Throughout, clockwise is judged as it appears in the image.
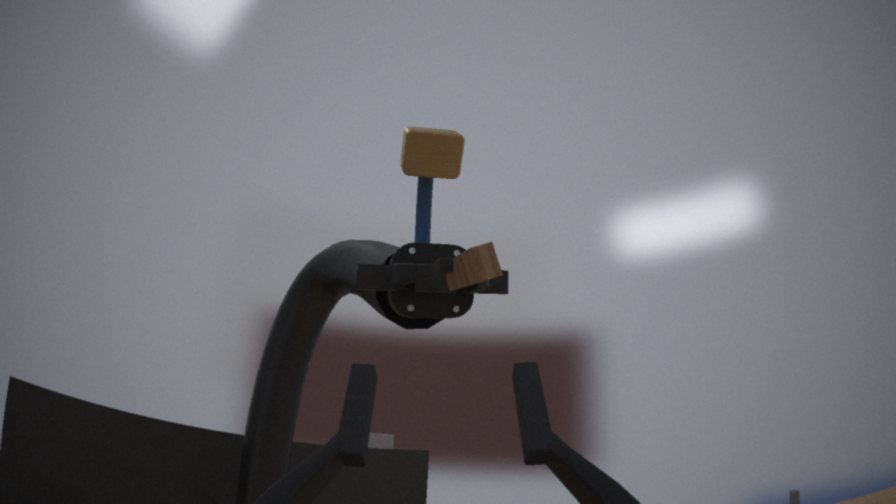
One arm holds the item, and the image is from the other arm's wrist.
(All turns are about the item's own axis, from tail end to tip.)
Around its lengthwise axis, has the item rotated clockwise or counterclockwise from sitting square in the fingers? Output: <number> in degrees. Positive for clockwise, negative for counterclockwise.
-19
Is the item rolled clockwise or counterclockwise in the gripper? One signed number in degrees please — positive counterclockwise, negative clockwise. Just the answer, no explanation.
19
